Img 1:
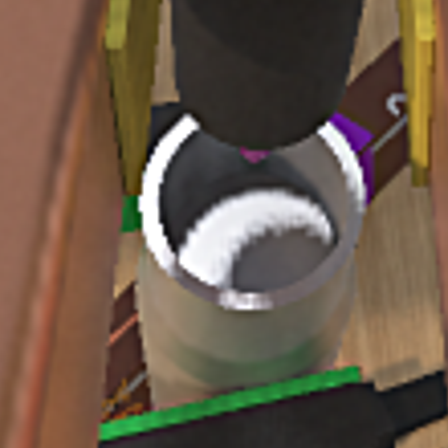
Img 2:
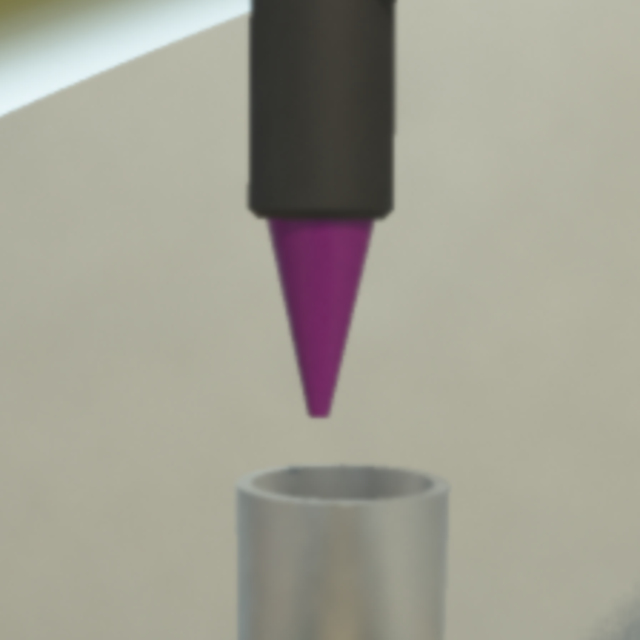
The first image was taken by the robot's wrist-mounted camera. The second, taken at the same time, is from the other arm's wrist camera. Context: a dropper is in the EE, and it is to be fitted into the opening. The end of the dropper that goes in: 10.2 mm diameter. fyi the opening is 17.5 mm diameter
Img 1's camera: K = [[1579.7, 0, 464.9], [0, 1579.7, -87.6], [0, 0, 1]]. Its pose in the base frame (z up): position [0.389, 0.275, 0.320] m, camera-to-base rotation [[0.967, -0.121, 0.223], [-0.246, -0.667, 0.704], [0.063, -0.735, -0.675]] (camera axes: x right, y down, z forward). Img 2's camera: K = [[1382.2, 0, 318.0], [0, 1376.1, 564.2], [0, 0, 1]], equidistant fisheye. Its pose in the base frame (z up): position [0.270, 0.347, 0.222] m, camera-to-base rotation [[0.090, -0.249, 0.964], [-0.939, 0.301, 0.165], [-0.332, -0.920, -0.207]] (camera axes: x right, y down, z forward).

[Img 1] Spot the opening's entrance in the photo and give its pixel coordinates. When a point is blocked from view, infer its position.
[254, 198]

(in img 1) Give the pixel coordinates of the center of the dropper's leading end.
[254, 151]

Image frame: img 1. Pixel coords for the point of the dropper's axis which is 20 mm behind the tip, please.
[261, 66]

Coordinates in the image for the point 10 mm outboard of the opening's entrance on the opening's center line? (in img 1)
[257, 163]

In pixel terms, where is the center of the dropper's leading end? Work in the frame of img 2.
[318, 416]

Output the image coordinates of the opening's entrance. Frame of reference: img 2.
[342, 482]

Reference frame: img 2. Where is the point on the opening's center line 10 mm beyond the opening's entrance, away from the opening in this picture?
[343, 378]

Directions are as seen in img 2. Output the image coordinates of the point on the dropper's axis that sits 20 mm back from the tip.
[320, 205]

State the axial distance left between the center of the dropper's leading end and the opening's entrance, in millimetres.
6

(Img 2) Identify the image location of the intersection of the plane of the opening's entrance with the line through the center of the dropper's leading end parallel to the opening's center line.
[318, 481]

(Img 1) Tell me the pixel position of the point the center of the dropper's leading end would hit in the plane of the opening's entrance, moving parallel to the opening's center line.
[253, 173]

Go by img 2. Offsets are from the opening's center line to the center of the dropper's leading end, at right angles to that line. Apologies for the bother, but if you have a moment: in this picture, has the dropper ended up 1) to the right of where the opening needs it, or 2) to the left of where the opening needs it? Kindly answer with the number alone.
2

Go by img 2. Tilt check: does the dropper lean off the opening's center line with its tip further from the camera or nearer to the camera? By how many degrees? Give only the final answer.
0 degrees

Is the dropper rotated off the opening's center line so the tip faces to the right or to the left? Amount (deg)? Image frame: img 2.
0 degrees
